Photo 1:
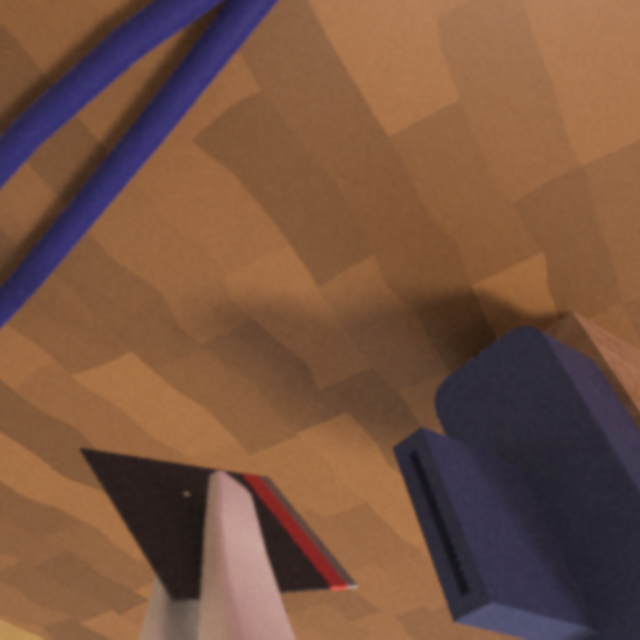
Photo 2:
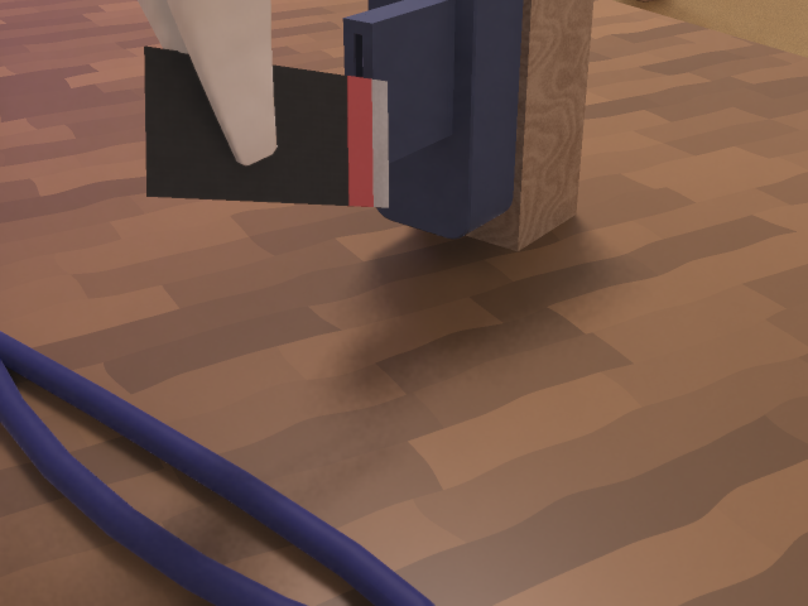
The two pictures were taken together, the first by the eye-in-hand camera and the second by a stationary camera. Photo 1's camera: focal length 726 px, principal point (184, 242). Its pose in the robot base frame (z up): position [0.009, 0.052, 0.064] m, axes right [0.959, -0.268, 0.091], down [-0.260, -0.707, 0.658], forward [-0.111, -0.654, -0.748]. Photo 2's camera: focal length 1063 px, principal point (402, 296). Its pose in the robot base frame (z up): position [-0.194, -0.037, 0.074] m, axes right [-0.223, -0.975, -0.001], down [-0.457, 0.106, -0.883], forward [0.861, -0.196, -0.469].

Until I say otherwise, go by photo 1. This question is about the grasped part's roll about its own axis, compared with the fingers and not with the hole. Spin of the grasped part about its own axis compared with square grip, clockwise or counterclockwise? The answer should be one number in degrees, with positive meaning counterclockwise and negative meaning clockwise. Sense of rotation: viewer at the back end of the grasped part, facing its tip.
19
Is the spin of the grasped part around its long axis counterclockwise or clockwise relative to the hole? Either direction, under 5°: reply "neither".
Counterclockwise
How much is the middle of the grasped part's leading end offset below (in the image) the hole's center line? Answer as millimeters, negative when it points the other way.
8.3
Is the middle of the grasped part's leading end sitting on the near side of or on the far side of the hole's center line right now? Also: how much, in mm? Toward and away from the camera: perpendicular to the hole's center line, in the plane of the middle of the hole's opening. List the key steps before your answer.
Photo 1: tip at (309, 529), hole at (436, 516)
Photo 2: tip at (387, 144), hole at (358, 96)
Let g be the gap along the axis, d the offset away from photo 1's camera, and s the offset downward in photo 1
s ≈ 8.3 mm
In photo 1 it looks 20.5 mm out along the axis: 0.64 g + 0.77 d - 0.03 s = 20.5
In photo 2 it looks -1.9 mm out along the axis: 0.68 g - 0.33 d - 0.65 s = -1.9
Solving: g = 13.0 mm, d = 16.2 mm
Final answer: Far side, 16.2 mm
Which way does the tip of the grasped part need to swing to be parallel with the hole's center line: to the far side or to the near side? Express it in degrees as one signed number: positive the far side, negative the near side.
-22
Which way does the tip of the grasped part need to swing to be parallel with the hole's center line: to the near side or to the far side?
Near side
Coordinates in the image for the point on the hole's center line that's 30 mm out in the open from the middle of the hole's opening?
(308, 475)
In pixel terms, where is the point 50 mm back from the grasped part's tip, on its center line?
(134, 518)
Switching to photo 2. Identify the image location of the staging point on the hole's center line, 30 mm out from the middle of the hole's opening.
(260, 132)
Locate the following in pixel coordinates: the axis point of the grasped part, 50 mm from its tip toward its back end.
(159, 122)
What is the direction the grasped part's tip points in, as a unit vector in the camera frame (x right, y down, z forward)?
[0.76, -0.02, 0.65]
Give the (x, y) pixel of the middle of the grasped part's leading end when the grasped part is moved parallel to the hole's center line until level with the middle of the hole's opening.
(425, 127)
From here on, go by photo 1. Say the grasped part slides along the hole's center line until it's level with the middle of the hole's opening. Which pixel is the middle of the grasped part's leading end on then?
(359, 543)
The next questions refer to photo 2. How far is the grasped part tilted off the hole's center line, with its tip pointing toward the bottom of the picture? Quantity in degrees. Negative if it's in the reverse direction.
22
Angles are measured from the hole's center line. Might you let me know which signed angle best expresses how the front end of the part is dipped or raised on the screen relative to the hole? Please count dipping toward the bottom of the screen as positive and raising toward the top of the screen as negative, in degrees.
+22°
